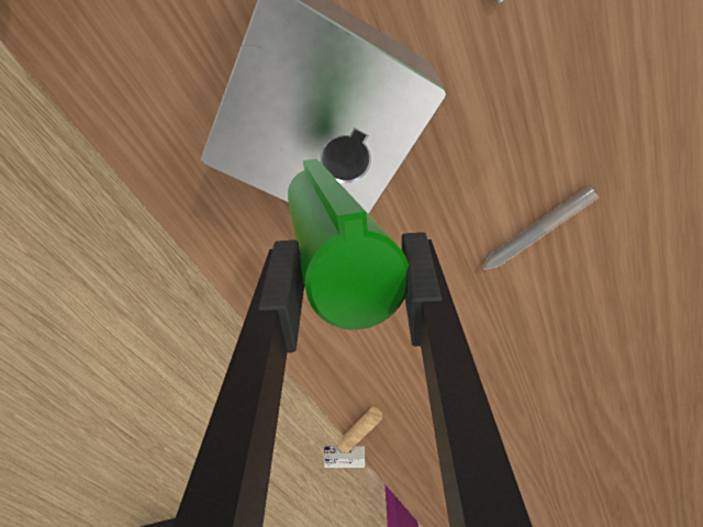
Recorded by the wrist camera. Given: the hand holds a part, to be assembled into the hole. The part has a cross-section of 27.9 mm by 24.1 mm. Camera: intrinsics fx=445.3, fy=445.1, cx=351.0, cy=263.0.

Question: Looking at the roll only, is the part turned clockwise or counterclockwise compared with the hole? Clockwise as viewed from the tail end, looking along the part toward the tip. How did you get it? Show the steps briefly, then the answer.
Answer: Across its tip, its midline runs from (290, 197) to (337, 191)
Matched to the hole, that would run from (292, 184) to (335, 204)
So it's rolled about 33° counterclockwise
Answer: counterclockwise
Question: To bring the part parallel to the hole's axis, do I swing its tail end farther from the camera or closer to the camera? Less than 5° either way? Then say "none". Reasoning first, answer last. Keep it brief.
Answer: Tip at (314, 194)
50 mm back along its center line: (327, 220)
If it were straight, that would be at (305, 260)
The difference has a component of 36.9 px closer to the camera
At about 2.32 px/mm, that's 36.9 / 2.32 = 15.9 mm
Its tail end leans asin(15.9 / 50) = 19° that way, so its tip points farther from the camera
Answer: farther
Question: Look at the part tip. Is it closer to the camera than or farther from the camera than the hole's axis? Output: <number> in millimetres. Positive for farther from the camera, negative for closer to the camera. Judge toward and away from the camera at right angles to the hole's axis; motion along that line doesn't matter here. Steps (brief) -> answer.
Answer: Tip at (314, 194), hole at (345, 159)
Gap along the axis ≈ 34.4 mm
Pushed straight in, it lands at (318, 162)
Its miss has a component of 5.5 px farther from the camera
Scale that way ≈ 1.82 px/mm
Offset = 5.5 / 1.82 = 3.0 mm
Answer: +3.0
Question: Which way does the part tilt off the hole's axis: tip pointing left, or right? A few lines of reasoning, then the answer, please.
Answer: Tip at (314, 194)
50 mm back along its center line: (327, 220)
If it were straight, that would be at (305, 260)
The difference has a component of 19.4 px right
At about 2.82 px/mm, that's 19.4 / 2.82 = 6.9 mm
Its tail end leans asin(6.9 / 50) = 8° that way, so its tip points left
Answer: left
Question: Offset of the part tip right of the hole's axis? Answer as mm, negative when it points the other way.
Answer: -13.6
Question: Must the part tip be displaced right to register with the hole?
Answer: yes
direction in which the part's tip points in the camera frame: [-0.17, -0.32, 0.93]
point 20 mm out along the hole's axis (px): (345, 177)
